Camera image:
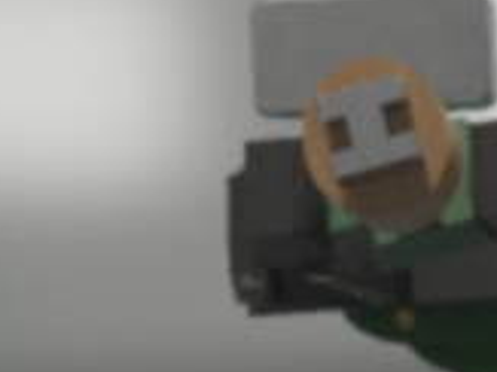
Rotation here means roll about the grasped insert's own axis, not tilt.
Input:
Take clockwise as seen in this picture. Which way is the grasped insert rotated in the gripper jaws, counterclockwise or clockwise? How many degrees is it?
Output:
12 deg counterclockwise
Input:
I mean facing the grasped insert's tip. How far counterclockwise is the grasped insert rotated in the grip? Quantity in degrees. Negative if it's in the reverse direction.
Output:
+12
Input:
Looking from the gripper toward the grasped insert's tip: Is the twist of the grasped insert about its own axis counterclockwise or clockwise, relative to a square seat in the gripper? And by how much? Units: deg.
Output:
12 deg clockwise
